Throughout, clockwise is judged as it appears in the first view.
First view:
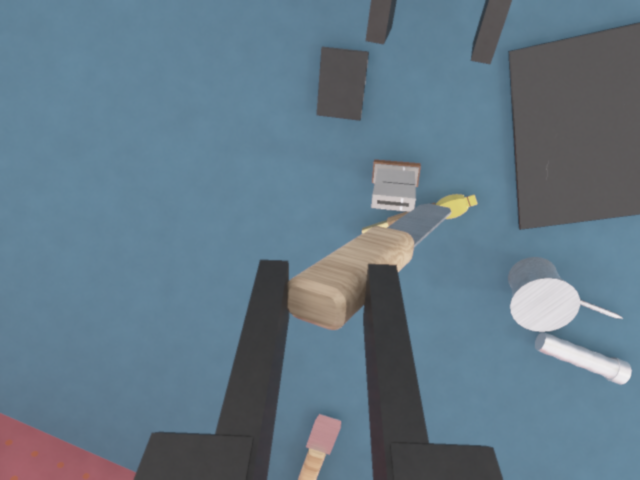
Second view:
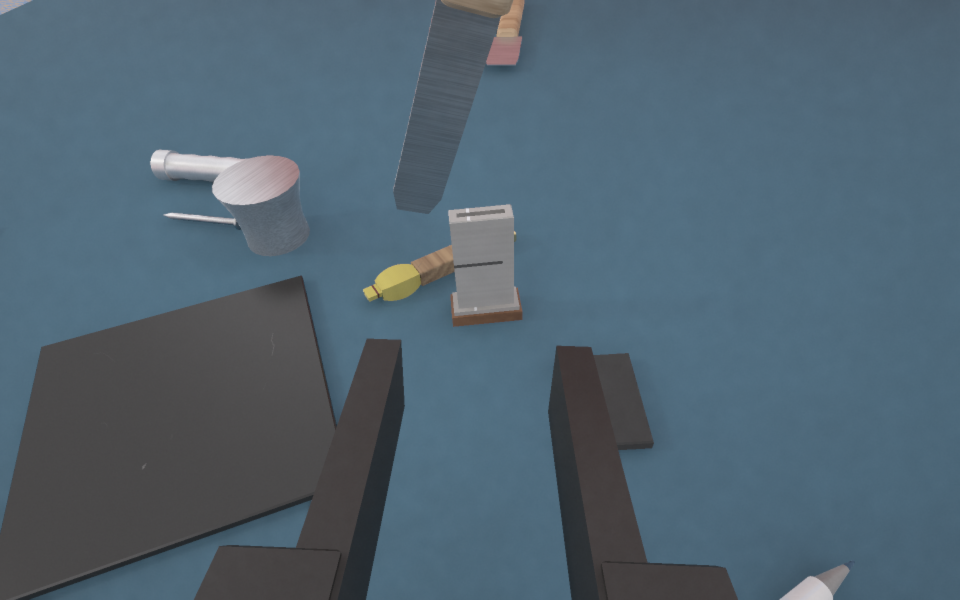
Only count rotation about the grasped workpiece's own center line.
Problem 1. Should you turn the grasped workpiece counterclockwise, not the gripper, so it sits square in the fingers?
yes
